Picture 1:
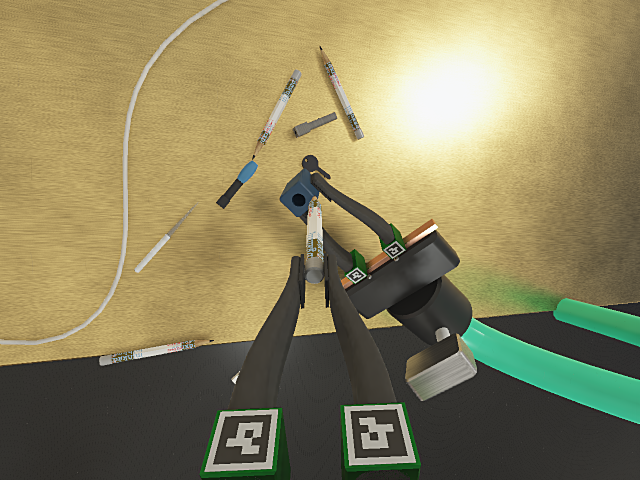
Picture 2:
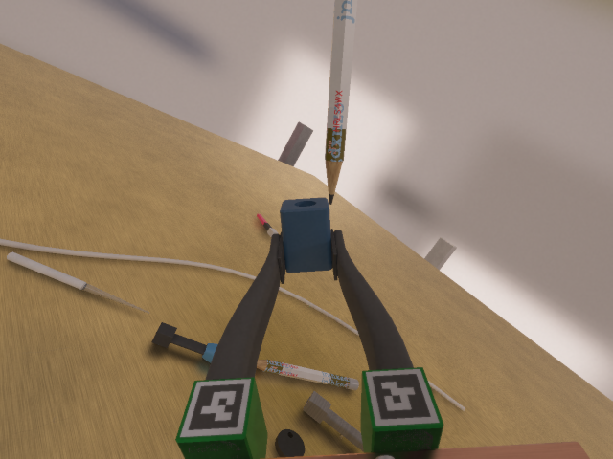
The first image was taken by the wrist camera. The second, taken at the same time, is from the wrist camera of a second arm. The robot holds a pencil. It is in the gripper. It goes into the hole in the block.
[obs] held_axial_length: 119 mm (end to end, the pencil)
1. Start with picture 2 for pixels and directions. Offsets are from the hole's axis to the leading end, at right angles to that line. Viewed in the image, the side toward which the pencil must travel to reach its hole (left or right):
Left

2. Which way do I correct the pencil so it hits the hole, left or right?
left

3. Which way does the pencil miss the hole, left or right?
right

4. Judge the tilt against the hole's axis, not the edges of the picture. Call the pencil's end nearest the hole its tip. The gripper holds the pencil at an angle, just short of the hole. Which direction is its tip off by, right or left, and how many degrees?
Left, 6 degrees

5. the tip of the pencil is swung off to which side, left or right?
left

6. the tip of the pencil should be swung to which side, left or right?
right

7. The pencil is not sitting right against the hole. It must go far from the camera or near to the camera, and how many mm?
Far from the camera, by 5.4 mm.

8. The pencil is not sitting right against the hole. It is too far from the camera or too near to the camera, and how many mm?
Too near to the camera, by 5.4 mm.

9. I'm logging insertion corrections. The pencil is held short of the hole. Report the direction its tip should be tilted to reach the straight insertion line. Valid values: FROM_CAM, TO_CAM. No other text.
TO_CAM
